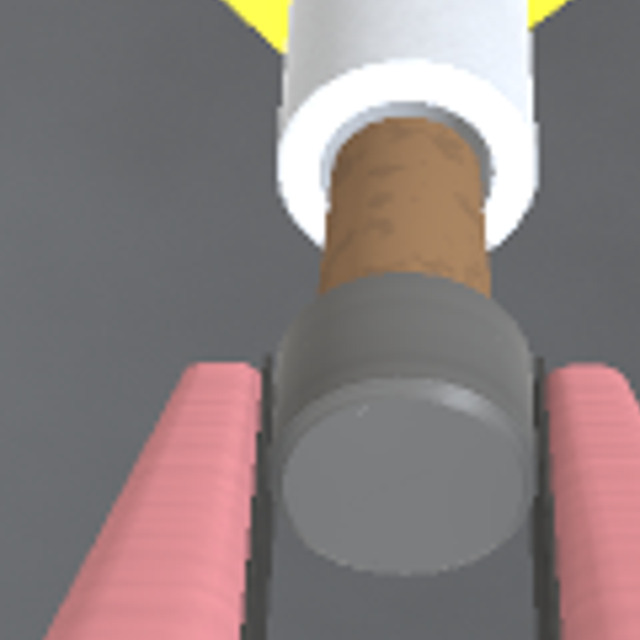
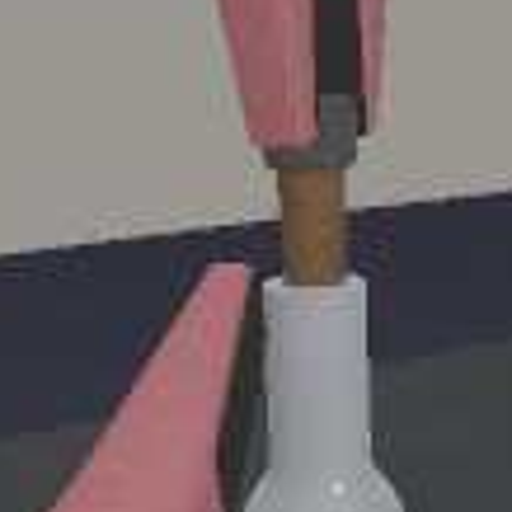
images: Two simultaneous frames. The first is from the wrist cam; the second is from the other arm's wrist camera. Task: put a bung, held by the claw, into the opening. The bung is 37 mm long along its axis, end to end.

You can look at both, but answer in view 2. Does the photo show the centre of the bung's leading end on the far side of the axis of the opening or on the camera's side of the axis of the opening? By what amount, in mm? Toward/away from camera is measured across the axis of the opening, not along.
0 mm
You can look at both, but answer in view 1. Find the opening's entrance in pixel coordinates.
(407, 174)
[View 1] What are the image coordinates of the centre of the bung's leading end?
(405, 178)
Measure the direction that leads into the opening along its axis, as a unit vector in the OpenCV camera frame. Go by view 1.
[0.01, -0.66, 0.75]
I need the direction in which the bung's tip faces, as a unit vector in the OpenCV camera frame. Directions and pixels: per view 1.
[0.01, -0.66, 0.75]
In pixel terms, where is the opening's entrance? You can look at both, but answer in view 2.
(313, 281)
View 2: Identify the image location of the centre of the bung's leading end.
(314, 281)
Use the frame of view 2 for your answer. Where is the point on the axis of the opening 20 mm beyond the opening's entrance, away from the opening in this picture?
(310, 183)
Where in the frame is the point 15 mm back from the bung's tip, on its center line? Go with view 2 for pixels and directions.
(312, 207)
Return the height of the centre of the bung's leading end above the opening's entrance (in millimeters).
0
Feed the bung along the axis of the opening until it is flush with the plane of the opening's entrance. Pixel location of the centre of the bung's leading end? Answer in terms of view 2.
(314, 281)
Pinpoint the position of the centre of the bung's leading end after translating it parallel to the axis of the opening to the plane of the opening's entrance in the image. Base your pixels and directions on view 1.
(405, 177)
